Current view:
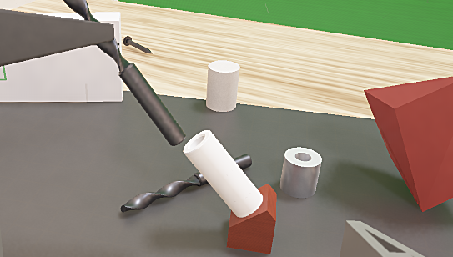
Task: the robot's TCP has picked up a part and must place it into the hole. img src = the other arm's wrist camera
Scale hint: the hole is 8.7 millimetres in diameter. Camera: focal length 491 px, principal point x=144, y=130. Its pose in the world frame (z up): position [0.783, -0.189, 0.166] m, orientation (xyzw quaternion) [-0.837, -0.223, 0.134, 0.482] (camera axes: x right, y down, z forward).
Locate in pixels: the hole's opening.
x=196, y=141

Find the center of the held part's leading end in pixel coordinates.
x=179, y=141

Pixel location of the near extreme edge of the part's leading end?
x=180, y=143

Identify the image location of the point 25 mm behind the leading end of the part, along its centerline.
x=144, y=94

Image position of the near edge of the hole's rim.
x=198, y=143

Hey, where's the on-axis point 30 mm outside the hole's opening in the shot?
x=155, y=91

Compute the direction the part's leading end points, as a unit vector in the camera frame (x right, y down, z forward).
[0.58, 0.78, 0.24]

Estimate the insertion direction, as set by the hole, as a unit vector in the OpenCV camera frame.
[0.63, 0.74, 0.25]

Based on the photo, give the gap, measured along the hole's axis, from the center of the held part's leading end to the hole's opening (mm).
9.6

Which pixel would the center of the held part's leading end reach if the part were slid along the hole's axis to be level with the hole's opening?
x=192, y=157

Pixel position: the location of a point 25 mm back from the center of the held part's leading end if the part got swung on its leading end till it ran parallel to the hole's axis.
x=142, y=96

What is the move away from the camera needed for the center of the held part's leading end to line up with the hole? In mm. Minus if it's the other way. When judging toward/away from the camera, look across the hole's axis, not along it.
+13.2

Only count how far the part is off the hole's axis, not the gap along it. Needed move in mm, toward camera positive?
-13.2 mm

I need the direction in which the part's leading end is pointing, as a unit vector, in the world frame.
[0.59, 0.14, -0.80]

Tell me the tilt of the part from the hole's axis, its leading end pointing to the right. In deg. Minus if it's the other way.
-3

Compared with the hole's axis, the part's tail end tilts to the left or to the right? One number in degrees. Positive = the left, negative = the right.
-3

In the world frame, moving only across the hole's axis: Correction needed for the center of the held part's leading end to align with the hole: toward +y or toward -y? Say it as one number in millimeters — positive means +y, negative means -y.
+13.6

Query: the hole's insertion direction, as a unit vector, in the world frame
[0.61, 0.18, -0.77]

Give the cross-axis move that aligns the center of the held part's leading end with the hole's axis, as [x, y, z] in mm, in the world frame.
[-4.6, 13.6, -0.5]

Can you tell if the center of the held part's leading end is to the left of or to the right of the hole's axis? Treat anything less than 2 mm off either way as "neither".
Left

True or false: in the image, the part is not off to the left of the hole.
False
